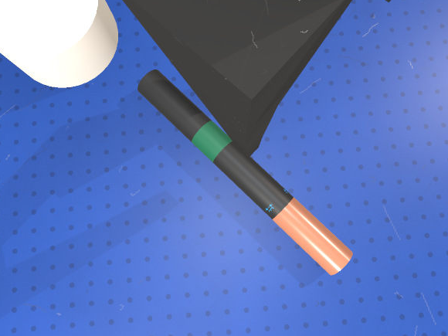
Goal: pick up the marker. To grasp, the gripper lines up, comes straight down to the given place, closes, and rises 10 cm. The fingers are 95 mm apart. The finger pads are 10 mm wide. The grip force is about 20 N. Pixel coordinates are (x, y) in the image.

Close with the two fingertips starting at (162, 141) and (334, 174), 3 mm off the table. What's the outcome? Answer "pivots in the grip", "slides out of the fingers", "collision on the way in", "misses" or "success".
success
